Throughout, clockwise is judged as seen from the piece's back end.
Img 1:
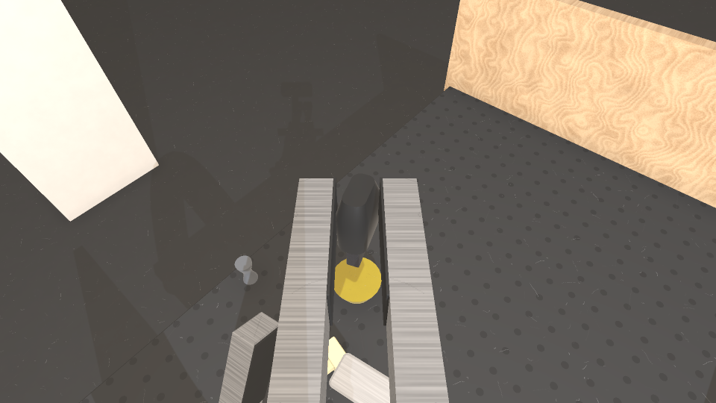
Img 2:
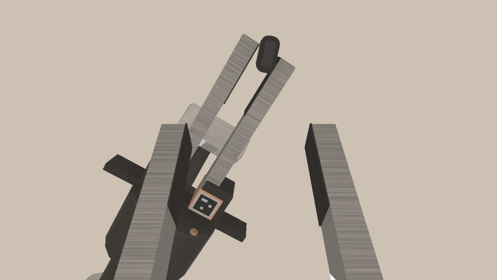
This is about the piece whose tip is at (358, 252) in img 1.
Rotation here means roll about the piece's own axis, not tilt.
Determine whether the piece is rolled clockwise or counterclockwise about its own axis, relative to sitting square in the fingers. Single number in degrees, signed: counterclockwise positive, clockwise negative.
-19.5

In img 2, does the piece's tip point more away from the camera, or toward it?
Toward
